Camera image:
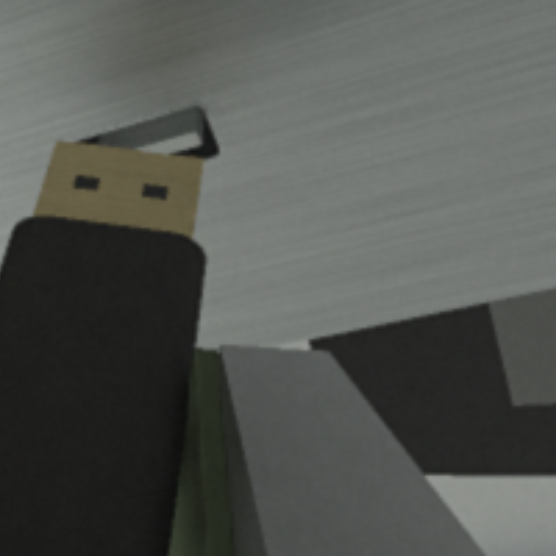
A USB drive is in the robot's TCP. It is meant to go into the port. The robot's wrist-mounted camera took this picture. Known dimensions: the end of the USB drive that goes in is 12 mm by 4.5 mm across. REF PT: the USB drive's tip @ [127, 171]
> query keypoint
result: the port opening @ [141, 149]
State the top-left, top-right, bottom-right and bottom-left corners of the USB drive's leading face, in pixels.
[56, 138], [204, 157], [198, 203], [53, 184]

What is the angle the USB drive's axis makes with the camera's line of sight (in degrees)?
34°

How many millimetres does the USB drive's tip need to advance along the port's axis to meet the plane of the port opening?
7 mm

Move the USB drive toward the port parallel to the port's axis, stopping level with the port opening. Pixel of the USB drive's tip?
[137, 127]

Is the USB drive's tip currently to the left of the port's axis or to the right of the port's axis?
Left

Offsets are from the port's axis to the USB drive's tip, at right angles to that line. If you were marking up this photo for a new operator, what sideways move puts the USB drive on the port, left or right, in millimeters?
Right, 1 mm

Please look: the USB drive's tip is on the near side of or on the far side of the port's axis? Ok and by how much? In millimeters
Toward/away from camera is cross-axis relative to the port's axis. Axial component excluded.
Near side, 2 mm

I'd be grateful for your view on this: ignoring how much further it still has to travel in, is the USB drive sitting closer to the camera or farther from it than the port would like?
closer

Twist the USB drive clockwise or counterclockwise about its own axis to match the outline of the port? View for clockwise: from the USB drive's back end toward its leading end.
Counterclockwise

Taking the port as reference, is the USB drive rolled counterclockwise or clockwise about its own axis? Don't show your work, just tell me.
Clockwise

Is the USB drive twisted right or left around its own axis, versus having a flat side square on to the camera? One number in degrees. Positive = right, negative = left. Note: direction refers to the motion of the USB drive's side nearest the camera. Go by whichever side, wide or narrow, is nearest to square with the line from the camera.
-6
